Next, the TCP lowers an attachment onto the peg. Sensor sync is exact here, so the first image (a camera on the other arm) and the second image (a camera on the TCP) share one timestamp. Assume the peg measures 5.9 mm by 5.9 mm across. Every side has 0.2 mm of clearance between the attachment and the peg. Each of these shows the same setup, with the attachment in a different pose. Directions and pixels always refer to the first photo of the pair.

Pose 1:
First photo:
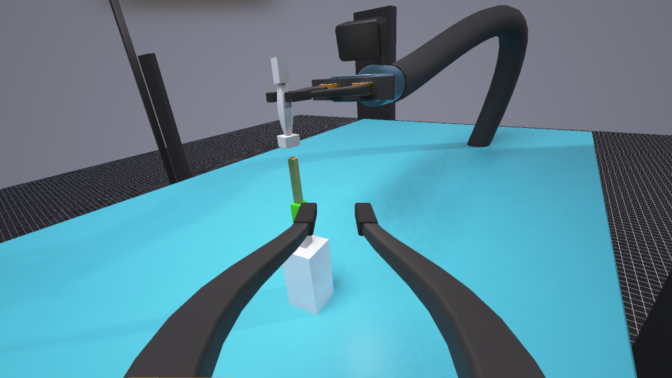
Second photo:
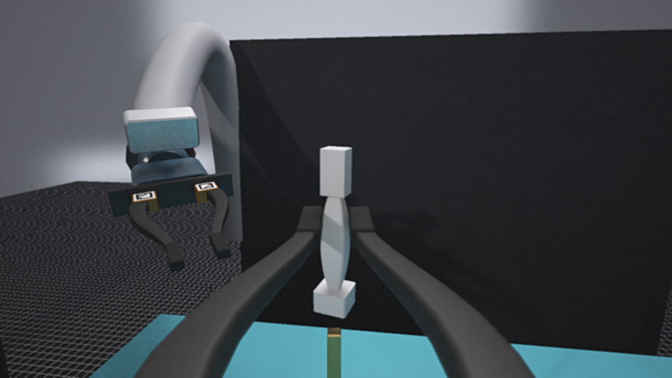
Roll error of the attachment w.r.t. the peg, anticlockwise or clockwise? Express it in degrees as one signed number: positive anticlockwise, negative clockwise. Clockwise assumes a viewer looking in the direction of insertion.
-21

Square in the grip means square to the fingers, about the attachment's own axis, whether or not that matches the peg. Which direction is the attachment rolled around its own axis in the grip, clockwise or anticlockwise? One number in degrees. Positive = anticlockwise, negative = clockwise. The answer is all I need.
-21

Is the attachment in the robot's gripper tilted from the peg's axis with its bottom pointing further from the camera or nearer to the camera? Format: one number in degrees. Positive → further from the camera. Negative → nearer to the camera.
-2

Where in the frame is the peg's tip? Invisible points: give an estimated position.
(292,157)

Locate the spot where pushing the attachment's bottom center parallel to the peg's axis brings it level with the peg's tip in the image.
(291,158)

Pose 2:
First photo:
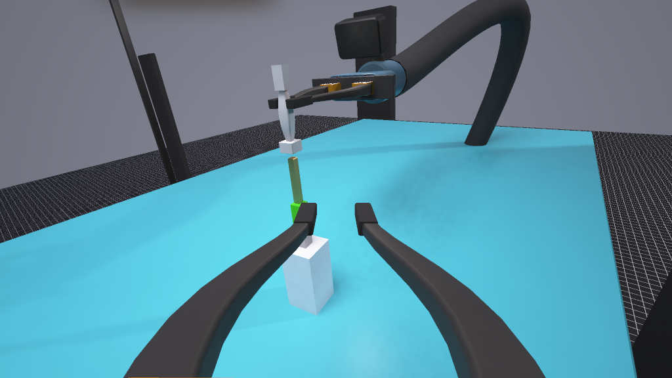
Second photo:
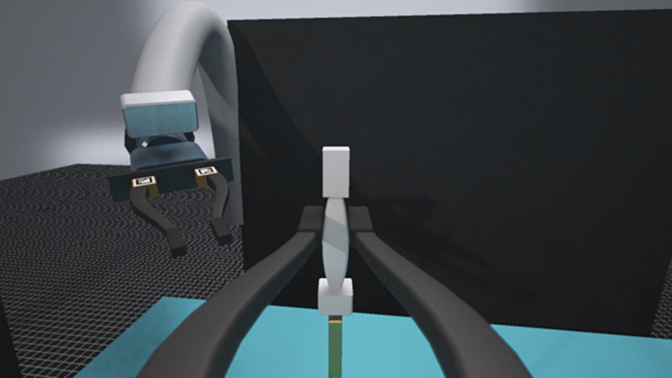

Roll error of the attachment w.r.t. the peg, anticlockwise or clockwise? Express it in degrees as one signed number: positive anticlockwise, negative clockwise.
0

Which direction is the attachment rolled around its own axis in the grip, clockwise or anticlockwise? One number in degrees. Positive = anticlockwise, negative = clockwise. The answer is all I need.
0

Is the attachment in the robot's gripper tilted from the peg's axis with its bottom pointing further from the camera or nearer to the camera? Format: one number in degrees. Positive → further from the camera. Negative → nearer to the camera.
0

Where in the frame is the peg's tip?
(292,157)

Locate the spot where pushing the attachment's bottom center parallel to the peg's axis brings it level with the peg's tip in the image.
(292,157)
